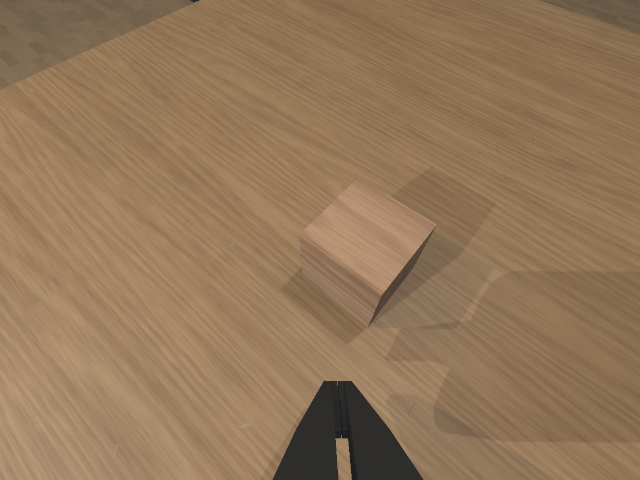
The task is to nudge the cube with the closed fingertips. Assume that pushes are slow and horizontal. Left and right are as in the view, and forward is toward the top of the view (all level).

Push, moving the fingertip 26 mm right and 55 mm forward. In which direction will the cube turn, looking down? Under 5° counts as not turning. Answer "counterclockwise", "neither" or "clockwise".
counterclockwise

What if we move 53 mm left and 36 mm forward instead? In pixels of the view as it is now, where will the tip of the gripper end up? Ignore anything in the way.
(219, 298)
